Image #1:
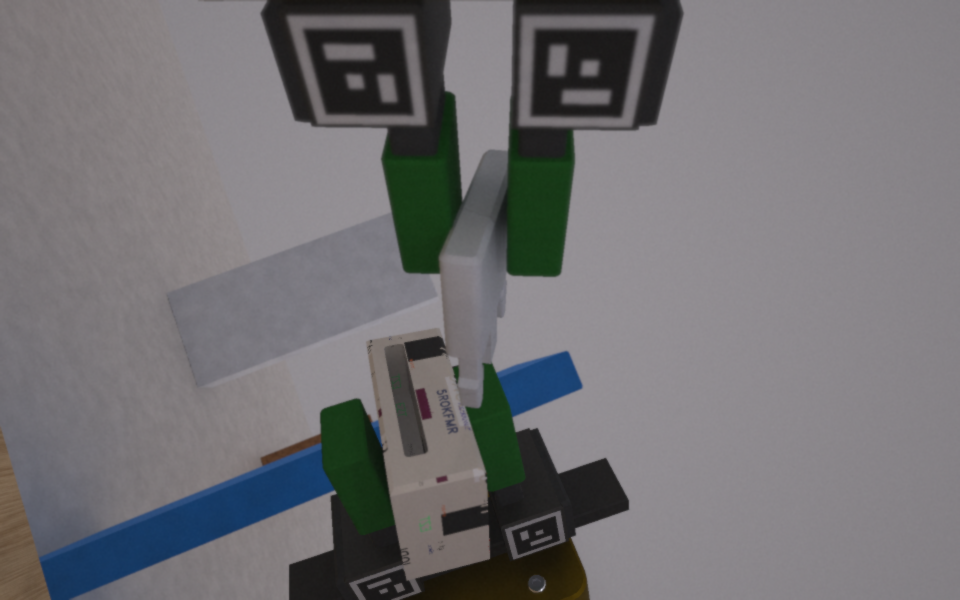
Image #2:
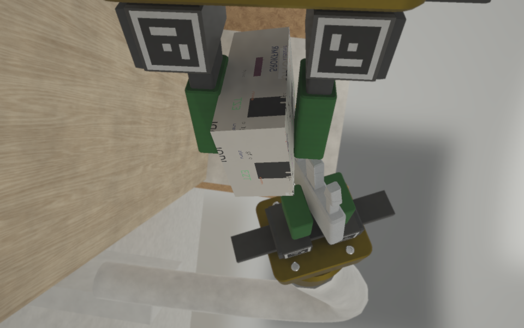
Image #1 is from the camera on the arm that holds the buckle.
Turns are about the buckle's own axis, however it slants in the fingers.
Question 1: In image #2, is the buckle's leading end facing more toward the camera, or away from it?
Toward
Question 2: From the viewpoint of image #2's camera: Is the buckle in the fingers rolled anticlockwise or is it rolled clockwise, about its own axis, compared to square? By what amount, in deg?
Anticlockwise, 8.3 degrees
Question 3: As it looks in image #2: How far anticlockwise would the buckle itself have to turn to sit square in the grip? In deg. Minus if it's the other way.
-8.3
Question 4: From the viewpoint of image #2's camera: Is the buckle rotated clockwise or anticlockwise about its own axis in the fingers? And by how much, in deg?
Anticlockwise, 8.3 degrees
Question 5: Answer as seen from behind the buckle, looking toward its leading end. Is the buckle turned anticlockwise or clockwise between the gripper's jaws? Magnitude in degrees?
Clockwise, 8.3 degrees
